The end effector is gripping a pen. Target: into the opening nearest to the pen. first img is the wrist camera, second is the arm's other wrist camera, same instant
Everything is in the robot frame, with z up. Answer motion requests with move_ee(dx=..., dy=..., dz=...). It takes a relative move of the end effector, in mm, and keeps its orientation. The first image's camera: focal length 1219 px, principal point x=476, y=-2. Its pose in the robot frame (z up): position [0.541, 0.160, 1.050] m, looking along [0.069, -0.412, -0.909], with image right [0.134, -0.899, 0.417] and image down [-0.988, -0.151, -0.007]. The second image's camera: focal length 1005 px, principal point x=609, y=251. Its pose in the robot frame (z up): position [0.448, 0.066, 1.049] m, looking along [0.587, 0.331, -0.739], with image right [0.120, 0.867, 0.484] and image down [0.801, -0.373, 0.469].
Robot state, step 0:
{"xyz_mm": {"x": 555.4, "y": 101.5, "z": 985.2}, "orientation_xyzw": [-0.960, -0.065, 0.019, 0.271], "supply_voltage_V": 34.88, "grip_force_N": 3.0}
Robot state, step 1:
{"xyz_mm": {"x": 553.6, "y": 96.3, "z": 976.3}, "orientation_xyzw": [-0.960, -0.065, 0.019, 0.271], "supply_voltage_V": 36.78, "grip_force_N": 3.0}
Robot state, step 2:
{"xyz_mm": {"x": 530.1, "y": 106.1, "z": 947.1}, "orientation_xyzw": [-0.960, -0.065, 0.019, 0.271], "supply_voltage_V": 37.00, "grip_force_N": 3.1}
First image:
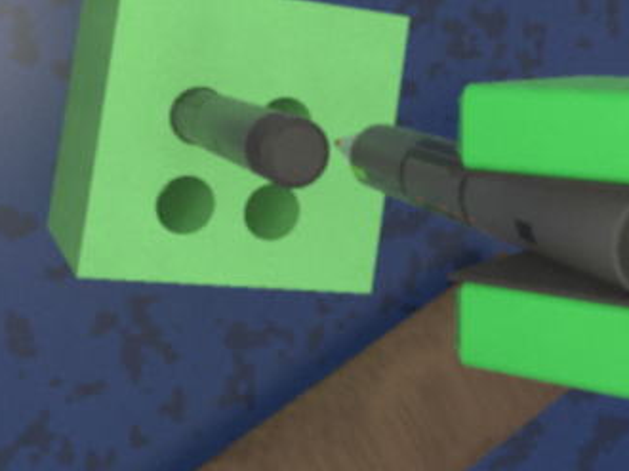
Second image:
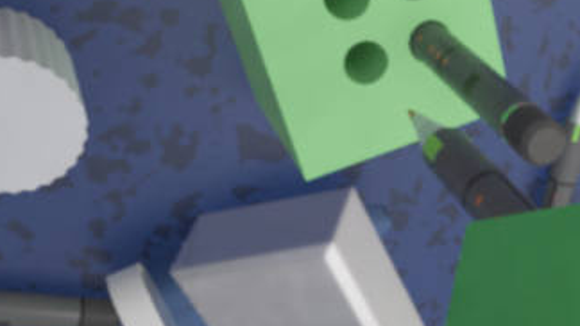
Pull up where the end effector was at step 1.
{"x": 553.6, "y": 96.3, "z": 976.3}
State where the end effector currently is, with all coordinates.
{"x": 530.1, "y": 106.1, "z": 947.1}
